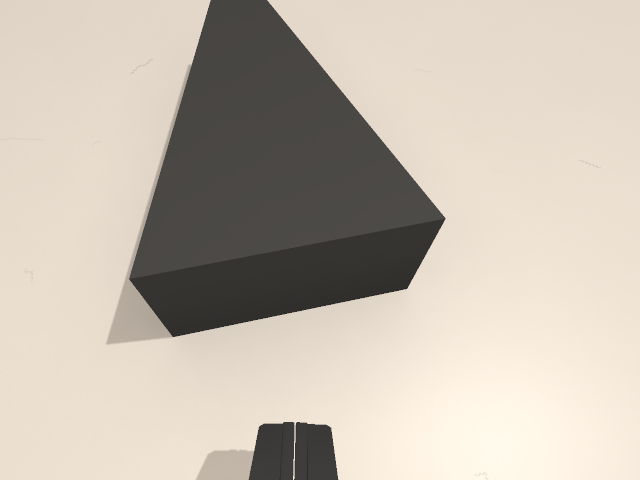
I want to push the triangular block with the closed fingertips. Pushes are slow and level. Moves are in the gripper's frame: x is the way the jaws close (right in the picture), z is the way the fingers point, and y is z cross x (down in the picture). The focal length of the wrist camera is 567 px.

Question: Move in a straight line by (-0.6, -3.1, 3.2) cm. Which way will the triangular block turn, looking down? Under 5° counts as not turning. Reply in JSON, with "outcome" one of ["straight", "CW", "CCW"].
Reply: {"outcome": "straight"}
